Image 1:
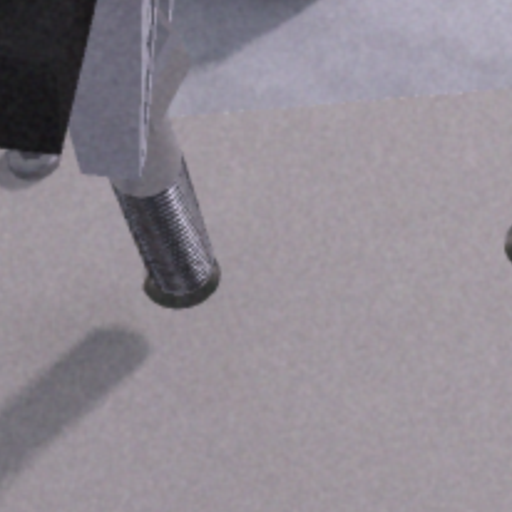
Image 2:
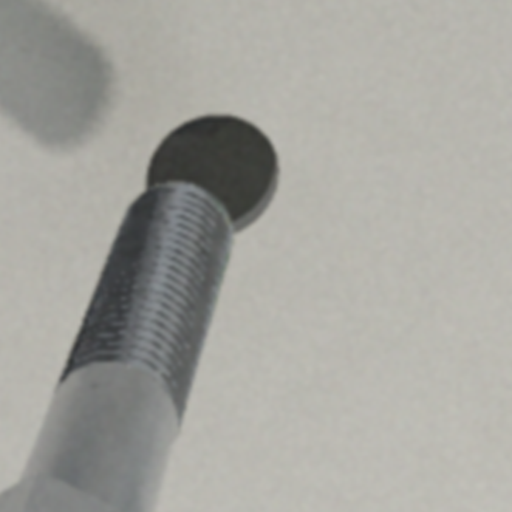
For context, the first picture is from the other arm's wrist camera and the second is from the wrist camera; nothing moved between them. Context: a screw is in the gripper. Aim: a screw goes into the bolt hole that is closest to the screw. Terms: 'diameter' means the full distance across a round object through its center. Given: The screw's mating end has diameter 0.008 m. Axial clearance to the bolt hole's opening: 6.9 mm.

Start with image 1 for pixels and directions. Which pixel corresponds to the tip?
(180, 263)
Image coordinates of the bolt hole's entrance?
(180, 276)
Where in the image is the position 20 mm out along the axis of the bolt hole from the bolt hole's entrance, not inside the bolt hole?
(162, 169)
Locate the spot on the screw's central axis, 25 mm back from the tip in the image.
(147, 171)
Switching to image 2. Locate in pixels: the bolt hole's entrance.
(212, 178)
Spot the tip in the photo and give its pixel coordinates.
(177, 234)
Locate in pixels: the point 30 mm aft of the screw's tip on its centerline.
(105, 443)
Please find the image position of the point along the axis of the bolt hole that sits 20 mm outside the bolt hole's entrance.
(250, 304)
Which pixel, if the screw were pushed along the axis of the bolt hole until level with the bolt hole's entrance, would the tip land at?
(166, 193)
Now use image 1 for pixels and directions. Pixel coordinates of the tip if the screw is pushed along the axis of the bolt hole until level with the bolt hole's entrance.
(186, 298)
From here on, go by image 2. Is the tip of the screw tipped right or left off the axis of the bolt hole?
Right
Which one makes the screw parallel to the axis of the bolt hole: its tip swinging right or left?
Left
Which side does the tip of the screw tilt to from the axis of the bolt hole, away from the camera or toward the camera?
Away
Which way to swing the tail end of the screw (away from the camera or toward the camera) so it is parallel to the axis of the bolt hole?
Away
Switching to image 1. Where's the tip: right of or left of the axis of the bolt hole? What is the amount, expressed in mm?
Right, 0.2 mm
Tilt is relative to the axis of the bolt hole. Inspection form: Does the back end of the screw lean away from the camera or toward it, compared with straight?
The back end leans 14° toward the camera.
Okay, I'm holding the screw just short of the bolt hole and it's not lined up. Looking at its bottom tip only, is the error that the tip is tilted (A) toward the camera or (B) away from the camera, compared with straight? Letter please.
B
